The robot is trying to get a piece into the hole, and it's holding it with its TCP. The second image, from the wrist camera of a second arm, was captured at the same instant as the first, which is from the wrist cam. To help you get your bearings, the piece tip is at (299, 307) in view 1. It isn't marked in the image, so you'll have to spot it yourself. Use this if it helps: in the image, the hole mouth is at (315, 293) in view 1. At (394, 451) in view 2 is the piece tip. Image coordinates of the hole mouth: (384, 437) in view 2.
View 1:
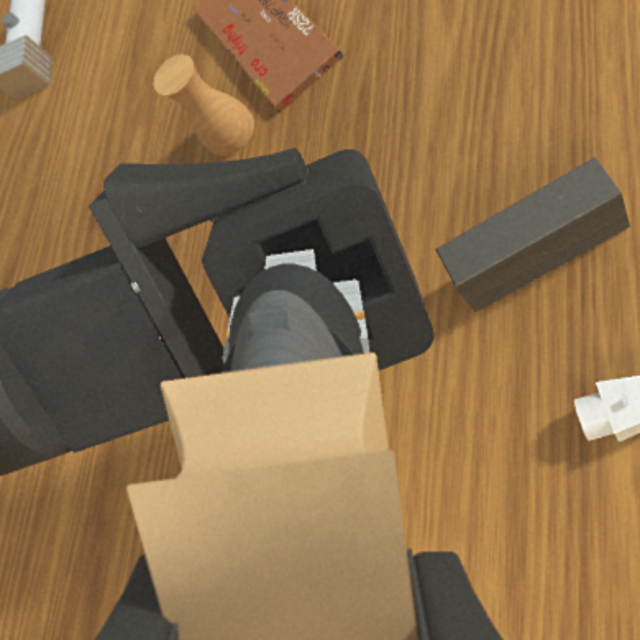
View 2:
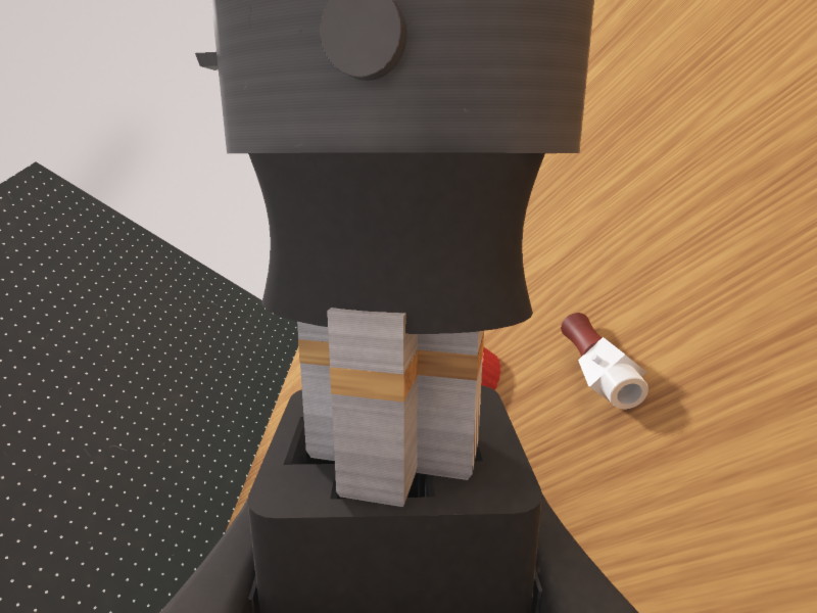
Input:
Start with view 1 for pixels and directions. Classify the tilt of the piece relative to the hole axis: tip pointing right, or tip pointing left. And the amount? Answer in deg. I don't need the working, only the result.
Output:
0.0 degrees

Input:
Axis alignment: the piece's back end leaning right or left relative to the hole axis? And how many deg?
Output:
0.0 degrees

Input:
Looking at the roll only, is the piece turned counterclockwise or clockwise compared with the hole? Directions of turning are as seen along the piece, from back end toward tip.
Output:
clockwise

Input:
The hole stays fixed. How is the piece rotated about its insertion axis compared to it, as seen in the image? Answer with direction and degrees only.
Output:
clockwise 14.9 degrees

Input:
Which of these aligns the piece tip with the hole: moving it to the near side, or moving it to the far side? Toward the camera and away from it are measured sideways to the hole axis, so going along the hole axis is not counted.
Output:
near side

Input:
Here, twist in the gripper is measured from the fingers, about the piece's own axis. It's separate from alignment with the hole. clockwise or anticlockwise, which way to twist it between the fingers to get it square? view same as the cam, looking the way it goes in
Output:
clockwise

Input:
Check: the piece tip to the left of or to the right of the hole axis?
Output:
left

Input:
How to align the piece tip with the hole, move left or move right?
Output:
right
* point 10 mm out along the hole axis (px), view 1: (316, 309)
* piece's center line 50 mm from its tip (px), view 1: (298, 412)
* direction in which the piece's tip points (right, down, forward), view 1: [-0.03, -0.38, 0.92]
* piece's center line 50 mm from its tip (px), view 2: (391, 187)
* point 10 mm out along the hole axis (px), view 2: (383, 393)
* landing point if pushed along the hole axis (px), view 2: (394, 452)
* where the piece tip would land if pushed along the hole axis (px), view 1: (299, 307)

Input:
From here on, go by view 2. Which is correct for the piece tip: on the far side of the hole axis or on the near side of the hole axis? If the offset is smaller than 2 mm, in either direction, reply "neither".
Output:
near side
